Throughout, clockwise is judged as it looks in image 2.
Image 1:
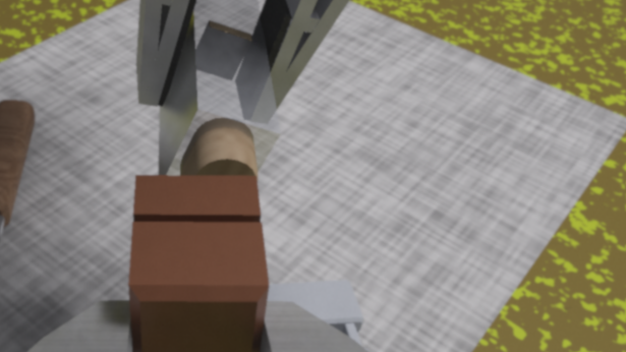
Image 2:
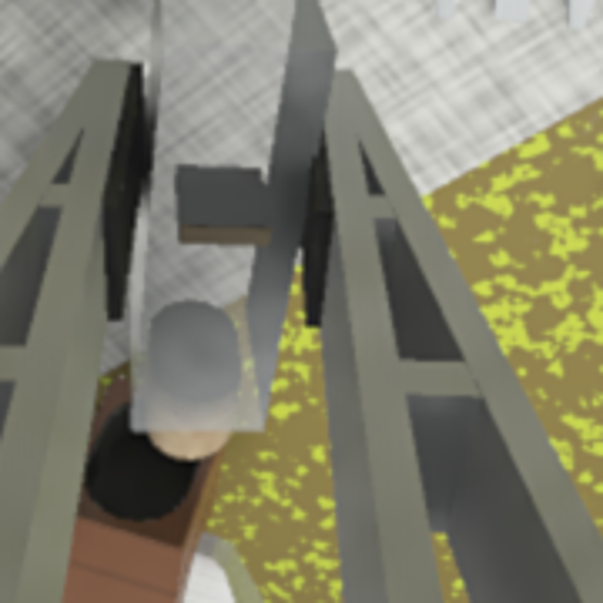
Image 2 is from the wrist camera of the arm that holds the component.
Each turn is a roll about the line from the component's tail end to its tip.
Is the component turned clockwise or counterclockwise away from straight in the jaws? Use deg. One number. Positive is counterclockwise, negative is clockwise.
6
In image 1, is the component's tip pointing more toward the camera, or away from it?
toward
